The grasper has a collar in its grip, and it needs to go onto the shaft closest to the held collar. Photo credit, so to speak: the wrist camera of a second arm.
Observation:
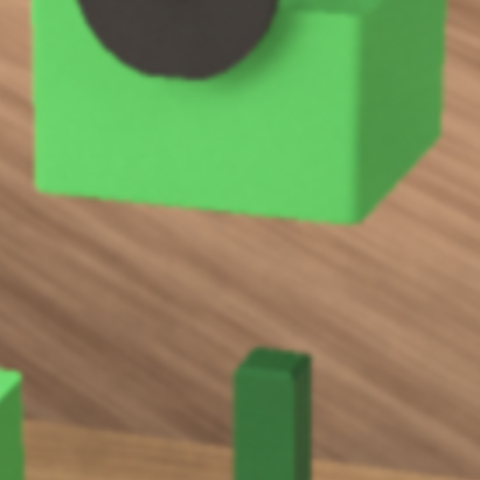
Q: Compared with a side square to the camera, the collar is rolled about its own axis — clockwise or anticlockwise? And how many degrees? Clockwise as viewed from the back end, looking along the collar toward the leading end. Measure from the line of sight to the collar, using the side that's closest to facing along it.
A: clockwise, 18 degrees

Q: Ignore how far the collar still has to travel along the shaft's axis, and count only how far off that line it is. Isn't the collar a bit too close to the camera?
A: Yes

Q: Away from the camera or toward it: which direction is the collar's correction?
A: Away from the camera.

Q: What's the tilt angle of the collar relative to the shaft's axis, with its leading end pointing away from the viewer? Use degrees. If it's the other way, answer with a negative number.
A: -3

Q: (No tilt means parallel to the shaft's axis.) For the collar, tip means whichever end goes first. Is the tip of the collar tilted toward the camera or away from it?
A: toward

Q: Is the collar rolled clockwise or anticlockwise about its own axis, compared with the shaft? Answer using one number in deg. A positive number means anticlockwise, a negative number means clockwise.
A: 0
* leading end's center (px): [245, 162]
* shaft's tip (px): [272, 359]
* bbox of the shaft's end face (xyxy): [240, 346, 305, 372]
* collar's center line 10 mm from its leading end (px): [246, 68]
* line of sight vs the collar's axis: 73 degrees
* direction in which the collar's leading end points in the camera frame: [-0.01, 0.93, 0.37]
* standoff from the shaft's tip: 23.8 mm
